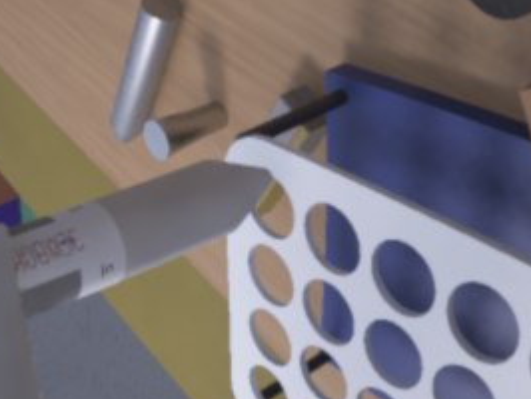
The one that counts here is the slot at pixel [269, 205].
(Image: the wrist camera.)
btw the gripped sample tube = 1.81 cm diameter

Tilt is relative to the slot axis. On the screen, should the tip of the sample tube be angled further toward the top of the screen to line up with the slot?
Yes
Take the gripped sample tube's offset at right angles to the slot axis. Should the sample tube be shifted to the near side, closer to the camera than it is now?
No
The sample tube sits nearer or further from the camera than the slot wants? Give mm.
Nearer, 13.7 mm.
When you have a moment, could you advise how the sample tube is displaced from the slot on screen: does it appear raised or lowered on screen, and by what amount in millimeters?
Raised, 6.9 mm
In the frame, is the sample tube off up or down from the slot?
up
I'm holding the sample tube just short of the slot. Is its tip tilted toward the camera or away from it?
Away from the camera.
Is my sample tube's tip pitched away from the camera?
Yes.
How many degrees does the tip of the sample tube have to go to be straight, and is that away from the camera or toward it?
5°, toward the camera
